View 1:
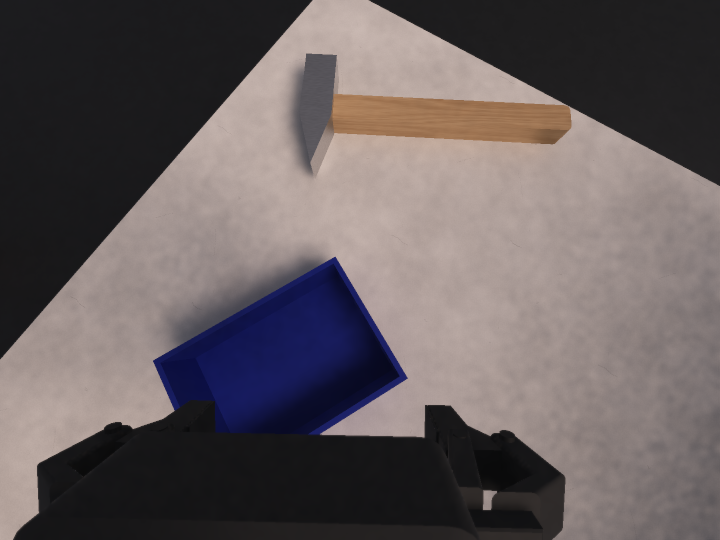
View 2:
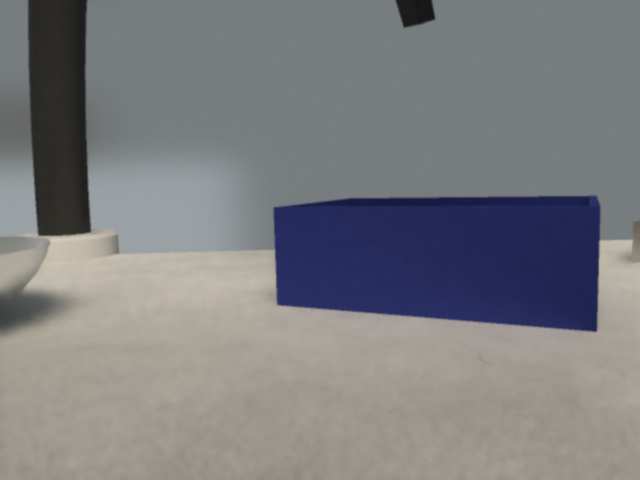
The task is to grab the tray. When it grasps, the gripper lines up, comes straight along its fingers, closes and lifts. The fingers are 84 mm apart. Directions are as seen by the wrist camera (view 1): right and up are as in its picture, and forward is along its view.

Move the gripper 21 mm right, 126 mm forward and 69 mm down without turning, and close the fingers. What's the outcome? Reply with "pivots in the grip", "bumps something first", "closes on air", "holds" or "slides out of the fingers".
bumps something first

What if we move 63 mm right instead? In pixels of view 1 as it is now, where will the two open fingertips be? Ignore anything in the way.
(373, 416) and (583, 420)

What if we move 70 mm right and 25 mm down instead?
(389, 479) and (600, 483)

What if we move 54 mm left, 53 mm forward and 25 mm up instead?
(164, 329) and (311, 331)

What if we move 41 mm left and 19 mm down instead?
(114, 462) and (323, 467)

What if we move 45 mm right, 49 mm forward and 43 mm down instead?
(335, 452) and (486, 455)

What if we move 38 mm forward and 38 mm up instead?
(248, 309) and (409, 312)

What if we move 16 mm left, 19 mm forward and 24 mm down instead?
(198, 449) and (380, 453)

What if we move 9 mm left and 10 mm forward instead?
(203, 406) and (398, 410)
